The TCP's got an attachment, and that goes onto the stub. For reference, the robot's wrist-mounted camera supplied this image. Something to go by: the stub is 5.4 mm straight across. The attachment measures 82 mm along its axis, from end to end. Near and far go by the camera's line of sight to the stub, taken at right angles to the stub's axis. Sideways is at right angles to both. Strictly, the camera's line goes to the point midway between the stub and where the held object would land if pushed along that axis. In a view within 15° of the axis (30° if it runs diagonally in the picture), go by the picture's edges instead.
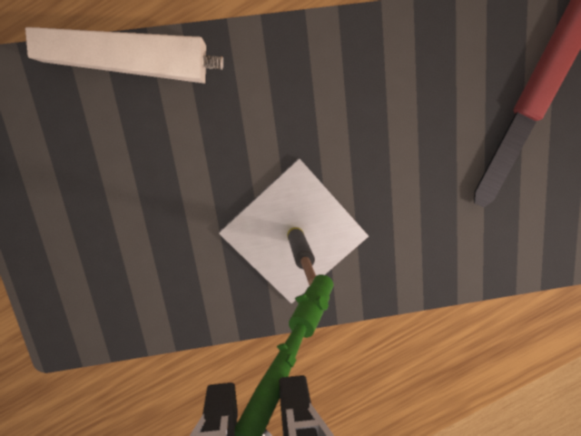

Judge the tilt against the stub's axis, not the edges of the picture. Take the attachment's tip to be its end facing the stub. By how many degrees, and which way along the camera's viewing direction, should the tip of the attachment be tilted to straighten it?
5° away from the camera

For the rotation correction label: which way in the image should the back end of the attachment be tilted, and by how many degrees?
Right, 32°

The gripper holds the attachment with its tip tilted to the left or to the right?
The tip is tilted to the right.

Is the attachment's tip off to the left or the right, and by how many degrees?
The right, 32°

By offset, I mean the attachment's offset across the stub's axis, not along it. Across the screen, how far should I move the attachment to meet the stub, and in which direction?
4.9 mm to the left

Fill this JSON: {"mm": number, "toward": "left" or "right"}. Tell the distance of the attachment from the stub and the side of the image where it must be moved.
{"mm": 4.9, "toward": "left"}

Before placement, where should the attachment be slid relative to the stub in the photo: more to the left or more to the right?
It should be slid more to the left.
